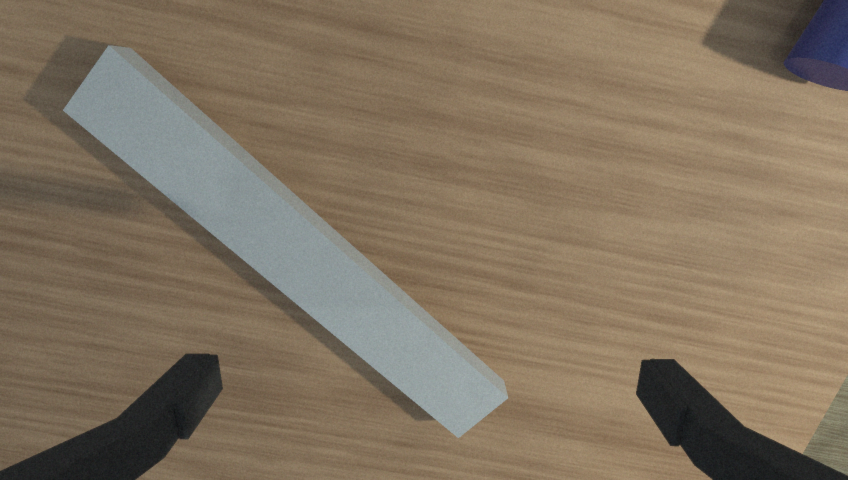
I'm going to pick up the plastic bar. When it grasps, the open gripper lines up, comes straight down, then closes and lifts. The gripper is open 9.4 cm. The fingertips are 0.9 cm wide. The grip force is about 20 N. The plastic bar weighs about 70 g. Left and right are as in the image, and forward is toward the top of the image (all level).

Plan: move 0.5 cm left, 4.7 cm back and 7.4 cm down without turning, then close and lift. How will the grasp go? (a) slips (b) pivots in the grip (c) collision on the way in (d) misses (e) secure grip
d

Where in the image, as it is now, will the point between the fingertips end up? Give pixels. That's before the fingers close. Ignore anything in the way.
(416, 366)

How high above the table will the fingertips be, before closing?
2.0 cm

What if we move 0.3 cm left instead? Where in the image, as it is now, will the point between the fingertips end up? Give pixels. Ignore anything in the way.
(414, 373)

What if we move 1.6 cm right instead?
(498, 374)
